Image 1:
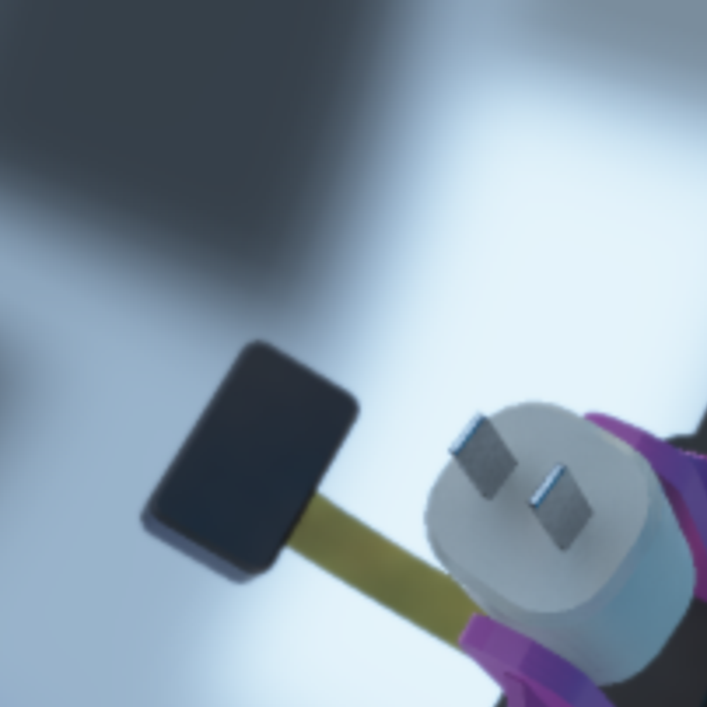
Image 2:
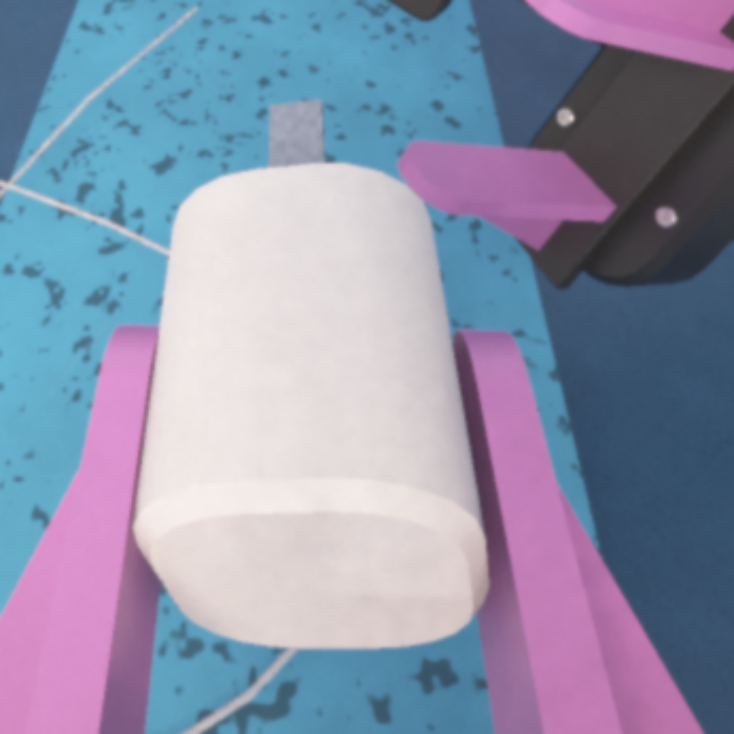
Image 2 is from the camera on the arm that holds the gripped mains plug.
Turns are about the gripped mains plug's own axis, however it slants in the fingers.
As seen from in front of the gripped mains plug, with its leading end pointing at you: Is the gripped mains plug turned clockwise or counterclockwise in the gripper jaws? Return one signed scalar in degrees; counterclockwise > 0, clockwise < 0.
-8

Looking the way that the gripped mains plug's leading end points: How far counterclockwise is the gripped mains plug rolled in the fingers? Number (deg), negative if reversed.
8

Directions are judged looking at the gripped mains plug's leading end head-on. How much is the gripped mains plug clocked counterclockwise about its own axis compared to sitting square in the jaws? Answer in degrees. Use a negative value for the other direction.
-8

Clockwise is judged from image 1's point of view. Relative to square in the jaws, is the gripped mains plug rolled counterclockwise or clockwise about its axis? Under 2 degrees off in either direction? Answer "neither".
clockwise
